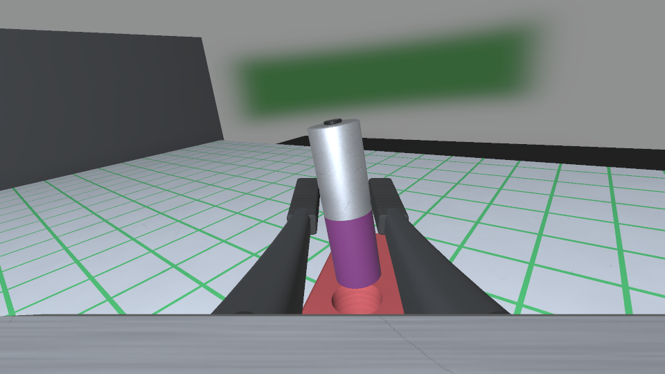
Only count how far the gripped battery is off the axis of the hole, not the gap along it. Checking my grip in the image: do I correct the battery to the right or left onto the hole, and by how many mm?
Left, 1.8 mm

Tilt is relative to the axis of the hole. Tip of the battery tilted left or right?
Right

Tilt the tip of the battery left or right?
Left

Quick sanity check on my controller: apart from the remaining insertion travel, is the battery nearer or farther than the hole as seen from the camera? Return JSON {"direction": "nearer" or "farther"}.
{"direction": "farther"}

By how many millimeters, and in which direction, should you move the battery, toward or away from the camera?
2.8 mm toward the camera

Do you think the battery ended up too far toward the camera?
No

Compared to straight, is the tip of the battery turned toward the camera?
Yes

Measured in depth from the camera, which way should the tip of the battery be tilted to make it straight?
Away from the camera

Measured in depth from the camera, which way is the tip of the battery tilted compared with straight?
Toward the camera
